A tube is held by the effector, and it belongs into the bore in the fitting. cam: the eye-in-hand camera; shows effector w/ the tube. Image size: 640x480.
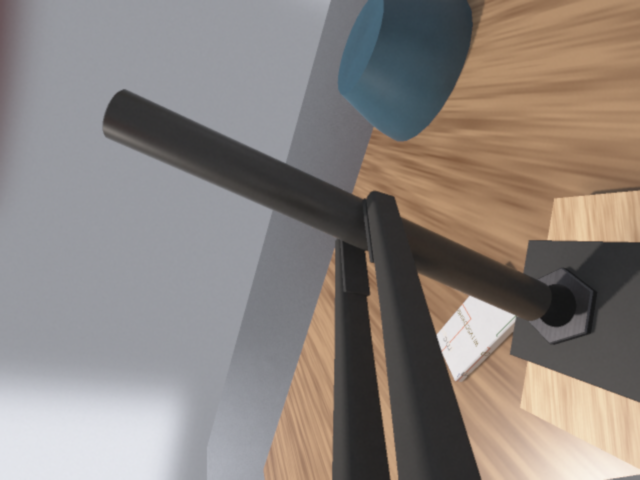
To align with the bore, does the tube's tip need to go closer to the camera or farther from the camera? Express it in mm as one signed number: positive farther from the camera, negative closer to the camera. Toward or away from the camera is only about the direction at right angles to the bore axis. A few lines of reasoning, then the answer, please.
Tip at [533, 300], bore at [555, 305]
Gap along the axis ≈ 9.0 mm
Pushed straight in, it lands at [554, 305]
Its miss has a component of 0.7 px farther from the camera
Scale that way ≈ 2.95 px/mm
Offset = 0.7 / 2.95 = 0.2 mm
Answer: -0.2

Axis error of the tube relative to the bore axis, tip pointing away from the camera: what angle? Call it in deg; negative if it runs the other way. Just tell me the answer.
-8

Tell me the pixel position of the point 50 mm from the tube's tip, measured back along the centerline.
[393, 238]

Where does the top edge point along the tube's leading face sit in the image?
[540, 281]

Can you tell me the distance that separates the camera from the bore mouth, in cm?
14.4 cm

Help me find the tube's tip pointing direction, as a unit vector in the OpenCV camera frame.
[0.90, 0.39, 0.19]

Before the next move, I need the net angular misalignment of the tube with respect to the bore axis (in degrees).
13°
